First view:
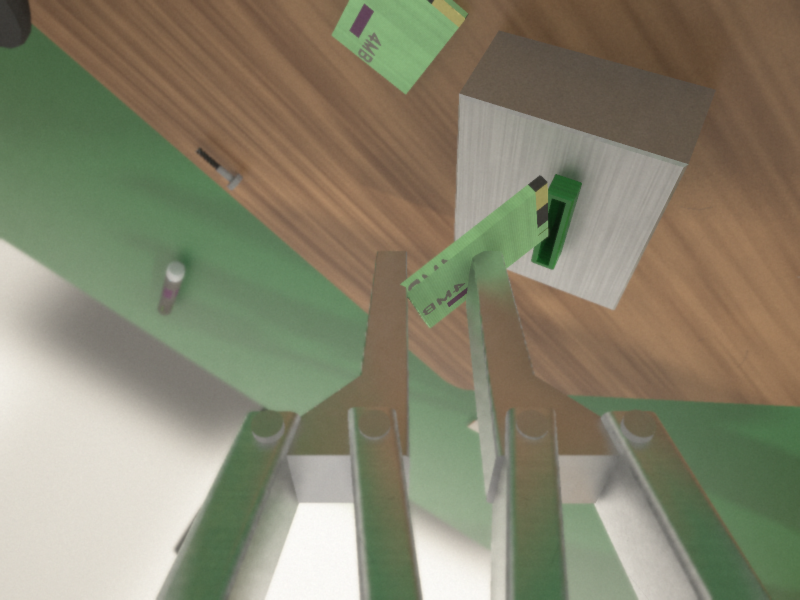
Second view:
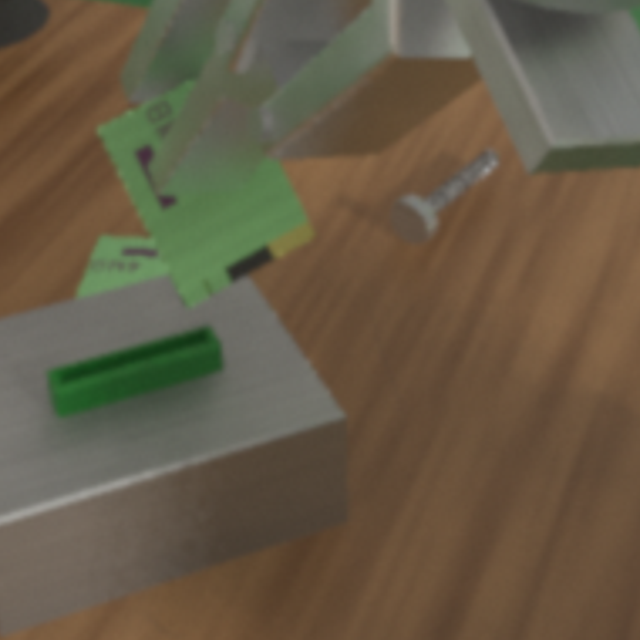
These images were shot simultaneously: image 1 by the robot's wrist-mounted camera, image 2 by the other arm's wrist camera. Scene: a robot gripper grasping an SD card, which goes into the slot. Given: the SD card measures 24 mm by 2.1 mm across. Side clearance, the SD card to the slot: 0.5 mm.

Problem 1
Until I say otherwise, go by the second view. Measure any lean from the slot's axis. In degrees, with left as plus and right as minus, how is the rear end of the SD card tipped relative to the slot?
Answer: +22.5°
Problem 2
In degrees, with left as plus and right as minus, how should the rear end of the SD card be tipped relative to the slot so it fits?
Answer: -22.5°
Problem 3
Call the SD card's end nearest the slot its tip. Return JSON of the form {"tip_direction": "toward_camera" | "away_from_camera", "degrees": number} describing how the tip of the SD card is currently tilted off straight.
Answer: {"tip_direction": "toward_camera", "degrees": 23.7}
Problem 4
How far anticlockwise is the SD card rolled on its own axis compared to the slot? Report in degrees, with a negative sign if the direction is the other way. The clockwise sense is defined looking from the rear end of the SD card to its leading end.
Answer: 0.0
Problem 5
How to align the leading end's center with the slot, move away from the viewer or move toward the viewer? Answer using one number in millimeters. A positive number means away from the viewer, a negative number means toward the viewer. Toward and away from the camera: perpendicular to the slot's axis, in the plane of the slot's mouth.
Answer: -7.2
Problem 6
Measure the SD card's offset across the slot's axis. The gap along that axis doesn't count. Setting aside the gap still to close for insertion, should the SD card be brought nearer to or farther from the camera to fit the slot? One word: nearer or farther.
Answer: nearer
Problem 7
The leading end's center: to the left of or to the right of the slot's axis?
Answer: Right
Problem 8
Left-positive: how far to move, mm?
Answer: 19.5 mm
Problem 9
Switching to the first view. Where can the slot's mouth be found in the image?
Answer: (550, 234)
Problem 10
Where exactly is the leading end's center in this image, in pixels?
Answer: (545, 207)
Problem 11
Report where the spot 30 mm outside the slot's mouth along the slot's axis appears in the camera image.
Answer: (499, 341)
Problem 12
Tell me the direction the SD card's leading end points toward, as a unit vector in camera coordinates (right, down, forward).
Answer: [0.79, -0.62, 0.01]
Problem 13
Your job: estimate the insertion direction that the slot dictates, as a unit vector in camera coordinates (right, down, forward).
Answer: [0.45, -0.79, 0.42]
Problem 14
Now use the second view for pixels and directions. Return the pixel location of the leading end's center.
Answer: (251, 271)
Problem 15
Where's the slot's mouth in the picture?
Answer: (134, 356)
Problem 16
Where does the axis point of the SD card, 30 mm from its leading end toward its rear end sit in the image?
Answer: (169, 105)
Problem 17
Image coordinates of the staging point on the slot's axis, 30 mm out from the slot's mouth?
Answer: (121, 196)
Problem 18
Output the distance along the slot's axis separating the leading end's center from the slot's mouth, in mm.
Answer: 9.4 mm
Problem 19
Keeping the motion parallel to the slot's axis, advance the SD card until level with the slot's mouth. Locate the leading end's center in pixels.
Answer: (253, 319)
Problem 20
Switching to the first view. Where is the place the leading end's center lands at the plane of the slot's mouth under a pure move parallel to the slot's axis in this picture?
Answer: (561, 173)
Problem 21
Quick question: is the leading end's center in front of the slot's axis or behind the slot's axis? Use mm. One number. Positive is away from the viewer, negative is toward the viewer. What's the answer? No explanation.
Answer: -20.5
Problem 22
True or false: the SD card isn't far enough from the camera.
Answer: True
